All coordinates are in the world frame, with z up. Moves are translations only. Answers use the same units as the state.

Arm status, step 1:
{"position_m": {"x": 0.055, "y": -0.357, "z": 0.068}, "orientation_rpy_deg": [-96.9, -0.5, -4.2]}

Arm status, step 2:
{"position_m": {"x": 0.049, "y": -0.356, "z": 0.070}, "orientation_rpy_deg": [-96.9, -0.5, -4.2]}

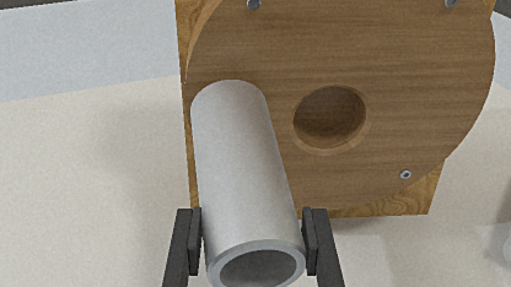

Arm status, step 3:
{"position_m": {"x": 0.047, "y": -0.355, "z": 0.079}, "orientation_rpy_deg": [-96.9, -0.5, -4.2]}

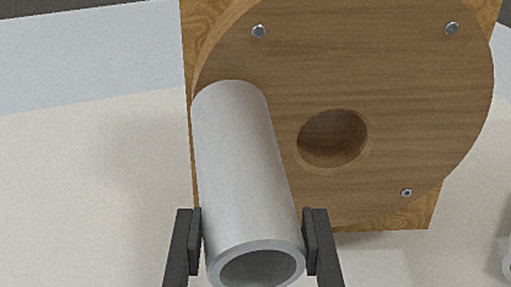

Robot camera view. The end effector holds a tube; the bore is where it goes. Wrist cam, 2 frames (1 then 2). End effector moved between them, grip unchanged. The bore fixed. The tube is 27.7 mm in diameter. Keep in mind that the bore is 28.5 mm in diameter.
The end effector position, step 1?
{"x": 0.055, "y": -0.357, "z": 0.068}
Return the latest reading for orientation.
[-96.9, -0.5, -4.2]
